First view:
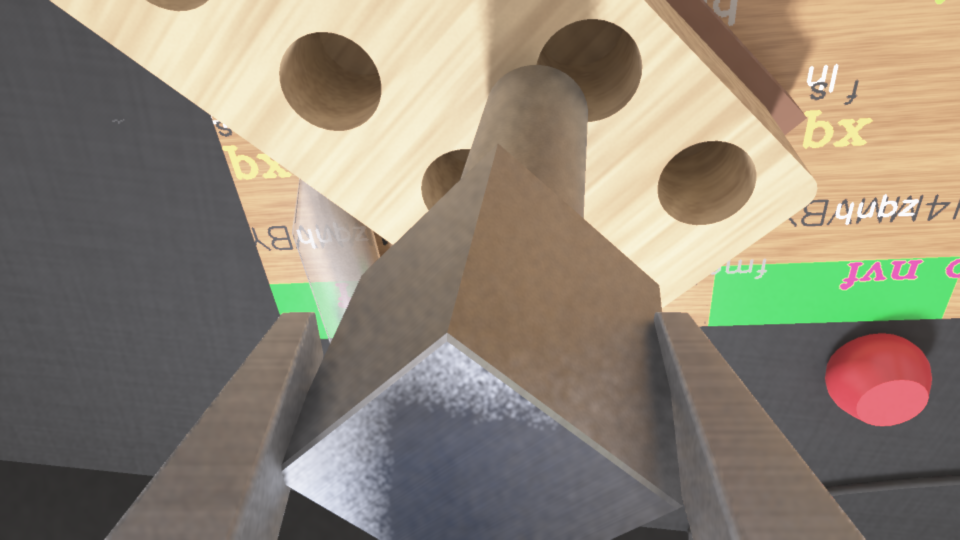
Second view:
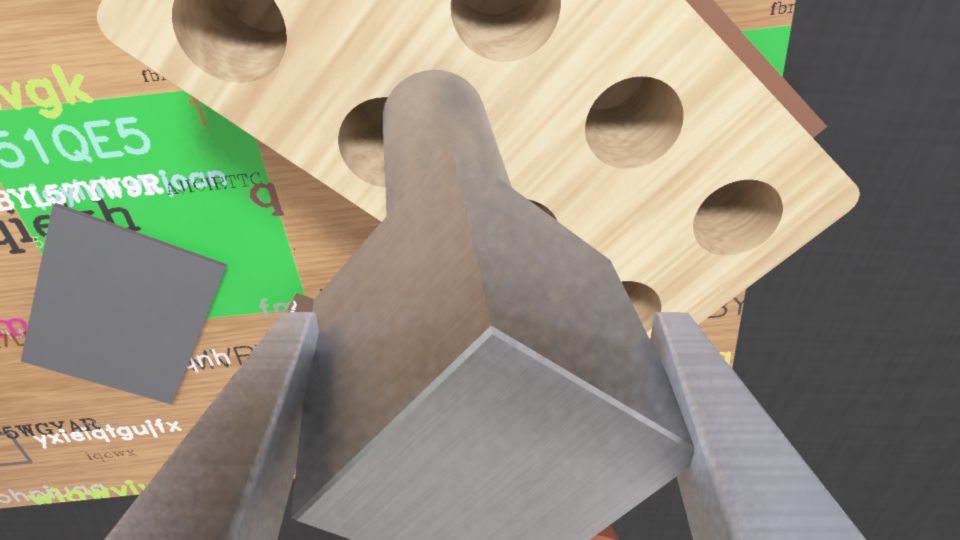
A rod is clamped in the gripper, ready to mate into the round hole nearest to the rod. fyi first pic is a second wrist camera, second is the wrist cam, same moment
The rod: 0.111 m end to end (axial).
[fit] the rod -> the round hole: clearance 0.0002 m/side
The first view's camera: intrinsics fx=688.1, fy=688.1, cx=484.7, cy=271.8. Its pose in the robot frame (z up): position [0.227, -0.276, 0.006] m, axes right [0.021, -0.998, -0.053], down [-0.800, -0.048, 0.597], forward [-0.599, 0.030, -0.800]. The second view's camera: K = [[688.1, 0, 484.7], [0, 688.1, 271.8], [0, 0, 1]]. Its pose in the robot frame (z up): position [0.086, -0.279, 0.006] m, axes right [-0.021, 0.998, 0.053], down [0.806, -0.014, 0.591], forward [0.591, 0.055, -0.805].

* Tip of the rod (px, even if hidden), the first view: (536, 111)
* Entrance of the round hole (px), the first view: (588, 72)
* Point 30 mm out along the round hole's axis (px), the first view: (598, 125)
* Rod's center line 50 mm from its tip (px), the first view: (516, 219)
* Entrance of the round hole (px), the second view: (388, 144)
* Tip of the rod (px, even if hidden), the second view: (433, 116)
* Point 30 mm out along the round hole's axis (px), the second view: (380, 203)
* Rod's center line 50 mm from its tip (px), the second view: (453, 221)
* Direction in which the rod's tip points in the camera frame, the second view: [-0.14, -0.58, 0.80]
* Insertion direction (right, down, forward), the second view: [-0.05, -0.59, 0.80]
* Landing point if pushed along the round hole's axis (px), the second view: (433, 111)
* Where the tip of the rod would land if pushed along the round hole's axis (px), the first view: (536, 106)
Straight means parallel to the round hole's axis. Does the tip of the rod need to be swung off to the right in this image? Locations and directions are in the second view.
Yes.
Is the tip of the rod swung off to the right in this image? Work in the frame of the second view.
No.
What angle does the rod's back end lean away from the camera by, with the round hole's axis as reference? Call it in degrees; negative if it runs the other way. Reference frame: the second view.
-1
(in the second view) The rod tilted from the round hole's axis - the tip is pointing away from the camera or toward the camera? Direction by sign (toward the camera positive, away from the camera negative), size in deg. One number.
-1
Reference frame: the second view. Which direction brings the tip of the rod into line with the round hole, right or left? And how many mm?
Left, 10.9 mm
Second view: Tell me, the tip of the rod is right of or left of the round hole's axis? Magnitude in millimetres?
Right, 10.9 mm
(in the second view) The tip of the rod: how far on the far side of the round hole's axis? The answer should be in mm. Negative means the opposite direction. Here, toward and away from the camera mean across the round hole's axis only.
-10.5
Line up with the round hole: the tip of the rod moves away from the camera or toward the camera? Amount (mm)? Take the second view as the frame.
Away, 10.5 mm
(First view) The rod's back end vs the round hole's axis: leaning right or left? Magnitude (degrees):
Left, 5°
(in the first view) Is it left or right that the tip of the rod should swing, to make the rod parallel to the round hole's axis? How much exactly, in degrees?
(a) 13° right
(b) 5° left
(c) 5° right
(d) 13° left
b
